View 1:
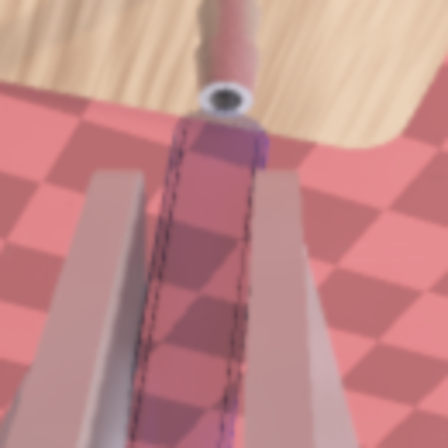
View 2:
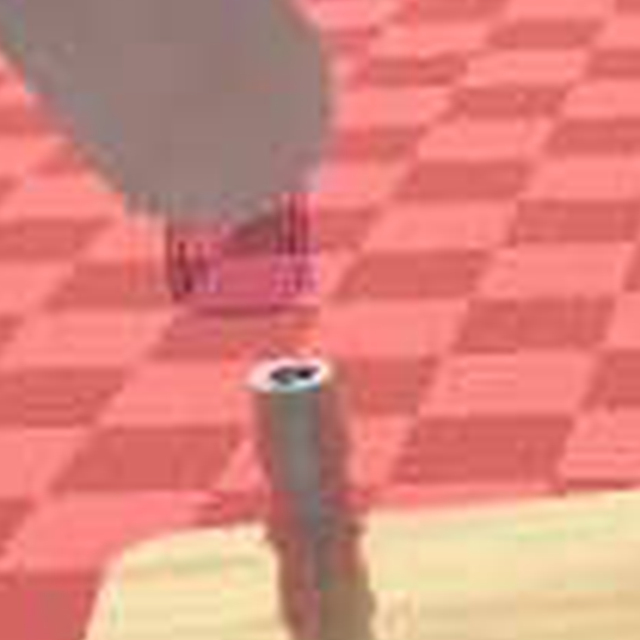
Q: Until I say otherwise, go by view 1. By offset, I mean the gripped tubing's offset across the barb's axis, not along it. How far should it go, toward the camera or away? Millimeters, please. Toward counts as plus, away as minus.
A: -2.8 mm

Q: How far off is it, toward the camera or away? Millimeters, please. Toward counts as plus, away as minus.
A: +2.8 mm

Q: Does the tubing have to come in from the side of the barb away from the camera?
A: No

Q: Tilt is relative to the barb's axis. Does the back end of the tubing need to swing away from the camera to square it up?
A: No

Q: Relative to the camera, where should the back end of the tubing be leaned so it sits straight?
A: Toward the camera

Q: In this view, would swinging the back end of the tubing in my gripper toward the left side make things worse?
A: Yes
